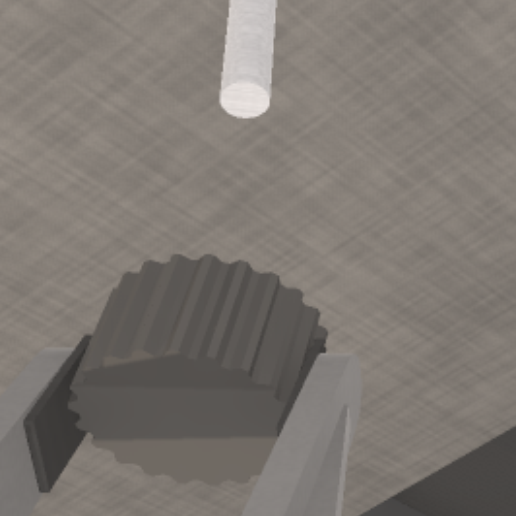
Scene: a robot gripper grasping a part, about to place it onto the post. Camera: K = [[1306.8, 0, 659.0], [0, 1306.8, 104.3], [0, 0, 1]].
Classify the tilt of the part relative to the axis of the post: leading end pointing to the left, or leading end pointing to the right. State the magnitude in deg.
right, 11°

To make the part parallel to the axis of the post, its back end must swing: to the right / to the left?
right

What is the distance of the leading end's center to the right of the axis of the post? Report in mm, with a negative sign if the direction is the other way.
-0.7

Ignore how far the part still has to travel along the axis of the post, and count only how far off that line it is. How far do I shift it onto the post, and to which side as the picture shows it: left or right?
0.7 mm to the right

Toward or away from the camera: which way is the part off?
Toward the camera

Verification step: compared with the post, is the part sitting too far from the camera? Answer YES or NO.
NO

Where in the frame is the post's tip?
(244, 100)

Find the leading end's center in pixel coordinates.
(219, 326)

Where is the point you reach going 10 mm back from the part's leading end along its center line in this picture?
(196, 394)

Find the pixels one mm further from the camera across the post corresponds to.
5.1

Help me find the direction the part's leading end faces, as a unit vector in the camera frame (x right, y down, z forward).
[0.02, -0.66, 0.75]

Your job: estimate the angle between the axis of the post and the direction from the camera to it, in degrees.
42°

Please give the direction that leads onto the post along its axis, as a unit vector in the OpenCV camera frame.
[-0.17, -0.67, 0.73]

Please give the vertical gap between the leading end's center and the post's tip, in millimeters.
44.5 mm

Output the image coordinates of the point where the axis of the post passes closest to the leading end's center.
(224, 339)

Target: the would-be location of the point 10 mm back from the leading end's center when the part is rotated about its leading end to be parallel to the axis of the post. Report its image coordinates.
(213, 394)

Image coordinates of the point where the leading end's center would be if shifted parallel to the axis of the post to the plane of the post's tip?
(241, 86)
